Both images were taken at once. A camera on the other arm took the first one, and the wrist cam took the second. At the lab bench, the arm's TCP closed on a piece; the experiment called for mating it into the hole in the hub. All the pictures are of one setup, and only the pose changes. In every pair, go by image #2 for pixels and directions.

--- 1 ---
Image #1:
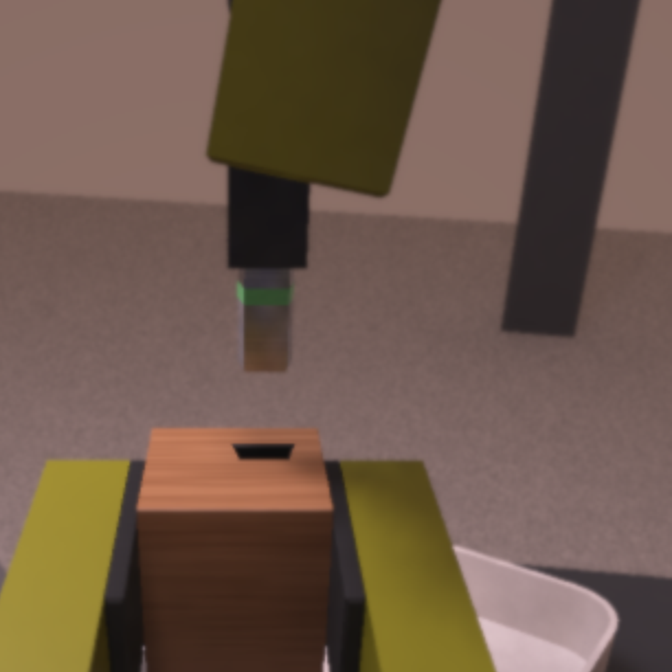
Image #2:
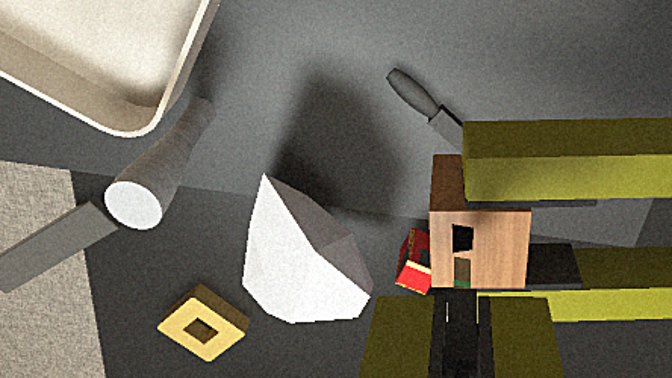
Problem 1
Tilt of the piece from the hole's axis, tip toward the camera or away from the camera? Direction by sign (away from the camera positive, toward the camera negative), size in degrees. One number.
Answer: 0
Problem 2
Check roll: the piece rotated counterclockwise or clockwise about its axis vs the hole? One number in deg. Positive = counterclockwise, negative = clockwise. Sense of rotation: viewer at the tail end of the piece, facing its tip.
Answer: 0
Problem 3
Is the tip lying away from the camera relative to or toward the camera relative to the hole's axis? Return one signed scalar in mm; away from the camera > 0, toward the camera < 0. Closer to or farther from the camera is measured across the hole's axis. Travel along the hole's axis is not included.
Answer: 0
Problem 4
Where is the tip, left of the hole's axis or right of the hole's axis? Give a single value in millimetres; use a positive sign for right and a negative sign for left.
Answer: 0
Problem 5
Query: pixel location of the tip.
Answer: (462, 268)

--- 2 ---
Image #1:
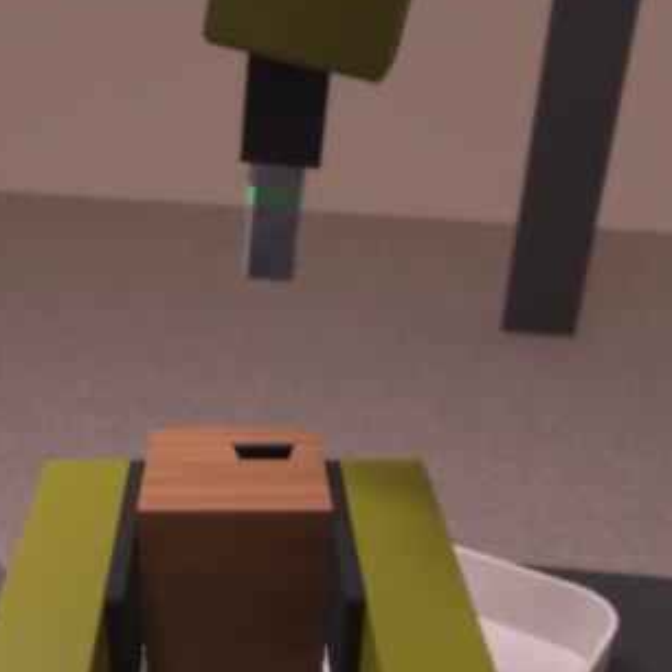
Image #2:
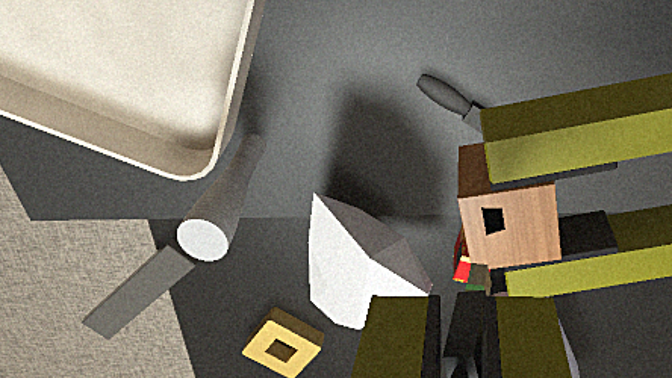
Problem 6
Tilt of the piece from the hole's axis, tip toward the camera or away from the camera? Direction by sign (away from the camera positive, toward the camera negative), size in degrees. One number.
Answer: 4
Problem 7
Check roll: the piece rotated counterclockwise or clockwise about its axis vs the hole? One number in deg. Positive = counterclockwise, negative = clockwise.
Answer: 1
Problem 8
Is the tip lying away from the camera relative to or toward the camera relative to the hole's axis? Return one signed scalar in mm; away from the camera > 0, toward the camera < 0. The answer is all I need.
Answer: 0
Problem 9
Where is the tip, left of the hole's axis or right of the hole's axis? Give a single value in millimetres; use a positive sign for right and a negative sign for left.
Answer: -4
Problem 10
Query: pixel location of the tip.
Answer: (481, 274)

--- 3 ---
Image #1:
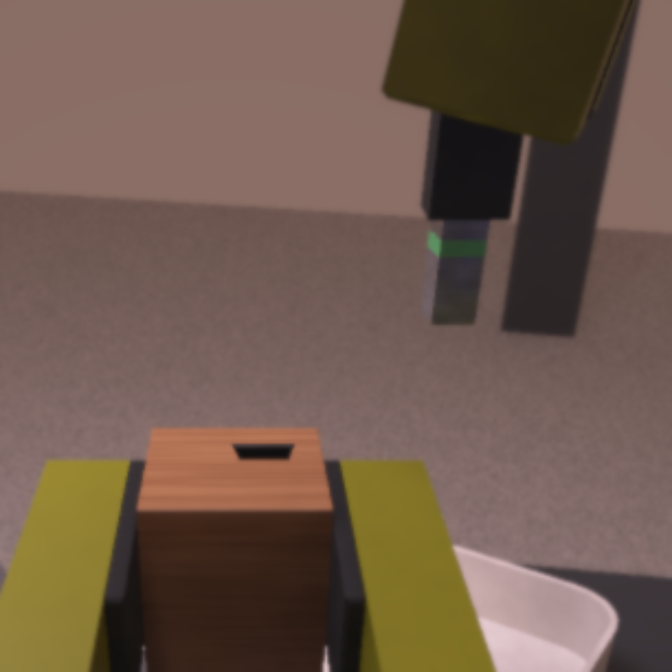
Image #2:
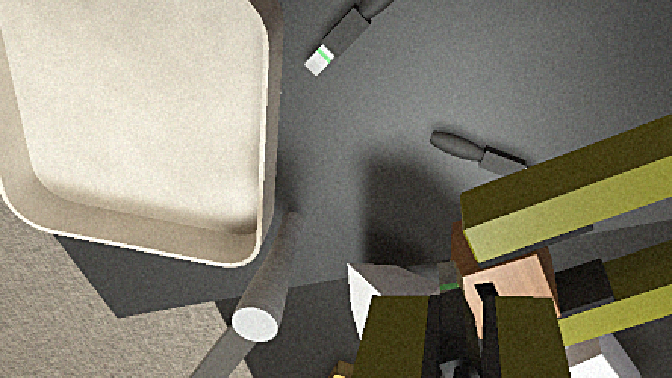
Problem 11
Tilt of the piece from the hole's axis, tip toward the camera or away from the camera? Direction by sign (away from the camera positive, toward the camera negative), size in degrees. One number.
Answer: 2
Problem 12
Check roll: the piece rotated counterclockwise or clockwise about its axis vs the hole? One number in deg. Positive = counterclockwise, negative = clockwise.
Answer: -1
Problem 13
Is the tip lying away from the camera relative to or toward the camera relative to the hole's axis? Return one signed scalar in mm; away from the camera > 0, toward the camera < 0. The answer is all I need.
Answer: -23
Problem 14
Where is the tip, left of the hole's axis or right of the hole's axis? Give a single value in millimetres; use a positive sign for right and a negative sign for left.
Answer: -10
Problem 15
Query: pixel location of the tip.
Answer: (450, 271)

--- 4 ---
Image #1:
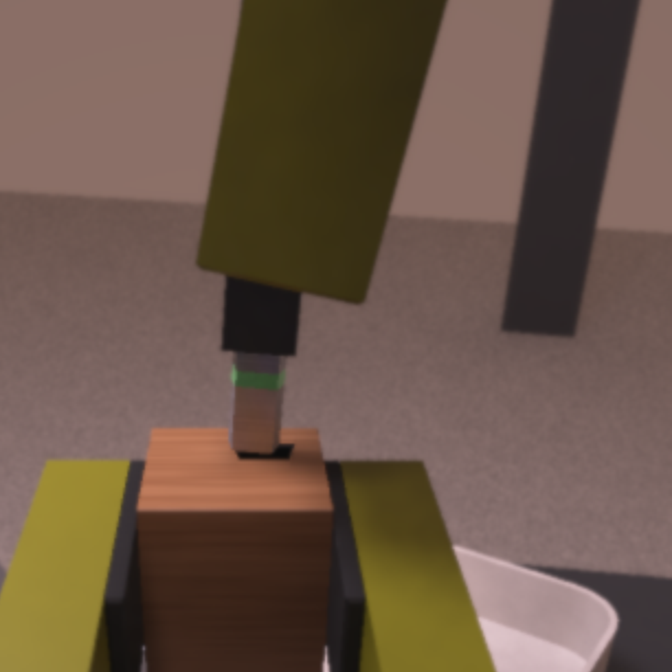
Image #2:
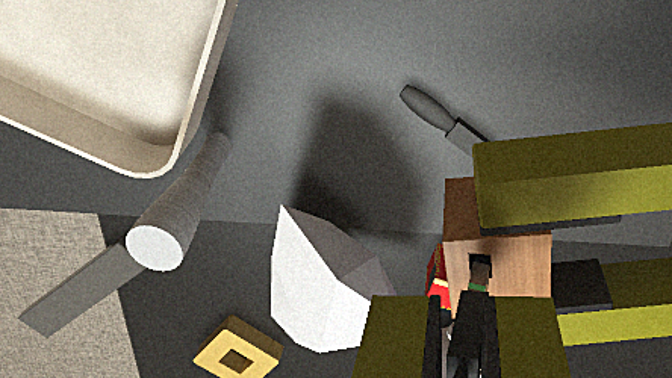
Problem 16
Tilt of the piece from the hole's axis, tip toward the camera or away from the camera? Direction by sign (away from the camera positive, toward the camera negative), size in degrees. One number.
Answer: 3
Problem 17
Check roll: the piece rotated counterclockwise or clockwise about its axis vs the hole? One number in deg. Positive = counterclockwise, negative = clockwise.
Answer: -5
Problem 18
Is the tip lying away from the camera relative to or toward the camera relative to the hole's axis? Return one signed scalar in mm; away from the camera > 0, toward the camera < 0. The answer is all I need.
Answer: 2
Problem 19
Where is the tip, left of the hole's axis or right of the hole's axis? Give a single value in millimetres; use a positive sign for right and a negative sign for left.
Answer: 0
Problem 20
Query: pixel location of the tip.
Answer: (481, 273)

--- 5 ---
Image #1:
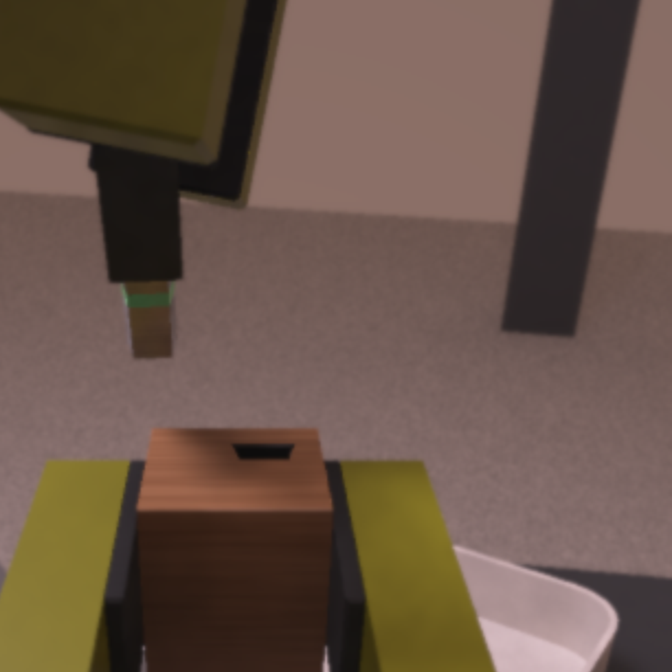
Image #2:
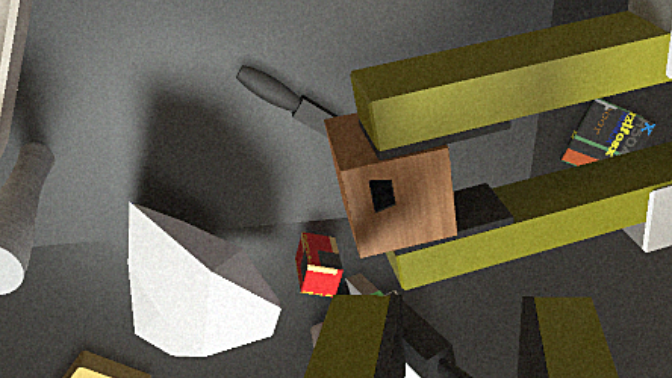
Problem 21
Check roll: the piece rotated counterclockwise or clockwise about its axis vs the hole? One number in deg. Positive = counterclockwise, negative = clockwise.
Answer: 4
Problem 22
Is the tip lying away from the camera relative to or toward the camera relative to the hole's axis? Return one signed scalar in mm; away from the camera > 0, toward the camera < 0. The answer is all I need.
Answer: 15
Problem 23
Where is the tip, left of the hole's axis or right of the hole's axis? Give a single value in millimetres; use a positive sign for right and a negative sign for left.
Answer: -13
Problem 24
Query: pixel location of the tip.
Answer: (355, 285)

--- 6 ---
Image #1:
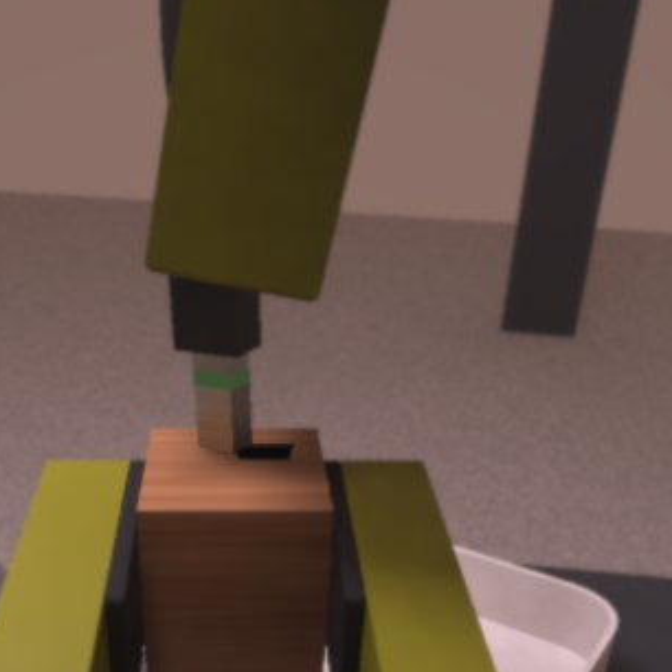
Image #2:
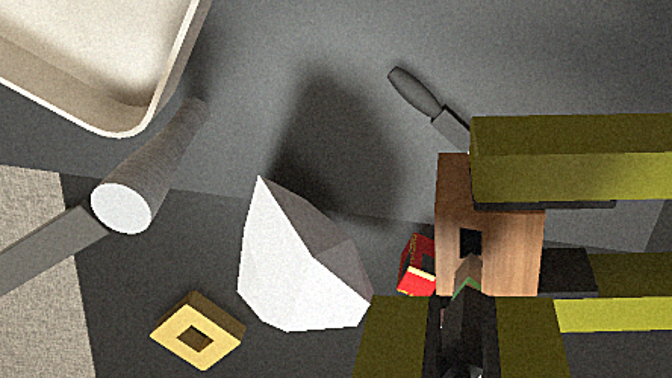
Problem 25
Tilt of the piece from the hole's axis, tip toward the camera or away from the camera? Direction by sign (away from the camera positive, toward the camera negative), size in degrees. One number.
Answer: -3
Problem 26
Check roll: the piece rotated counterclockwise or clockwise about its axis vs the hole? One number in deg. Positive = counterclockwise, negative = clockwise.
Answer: -30
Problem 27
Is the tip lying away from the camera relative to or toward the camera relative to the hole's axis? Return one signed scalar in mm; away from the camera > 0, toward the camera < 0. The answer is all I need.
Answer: 6
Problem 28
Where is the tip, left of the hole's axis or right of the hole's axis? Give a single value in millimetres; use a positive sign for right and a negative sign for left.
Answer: 0
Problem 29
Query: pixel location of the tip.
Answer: (469, 264)
